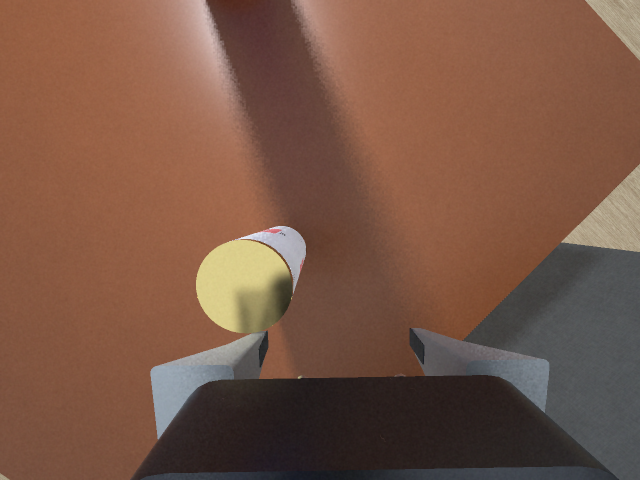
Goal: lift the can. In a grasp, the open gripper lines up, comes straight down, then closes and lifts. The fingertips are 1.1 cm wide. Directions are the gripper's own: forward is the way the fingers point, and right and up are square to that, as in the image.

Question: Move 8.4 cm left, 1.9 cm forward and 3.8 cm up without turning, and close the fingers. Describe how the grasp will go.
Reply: A finger hits the can on the way in.

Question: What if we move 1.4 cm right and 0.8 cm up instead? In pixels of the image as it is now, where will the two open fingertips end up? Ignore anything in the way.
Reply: (291, 325) and (433, 323)

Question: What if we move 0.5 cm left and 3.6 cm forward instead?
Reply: (272, 313) and (385, 311)

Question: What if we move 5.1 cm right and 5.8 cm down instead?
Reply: (352, 424) and (487, 422)

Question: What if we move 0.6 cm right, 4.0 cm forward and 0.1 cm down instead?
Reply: (286, 312) and (397, 310)
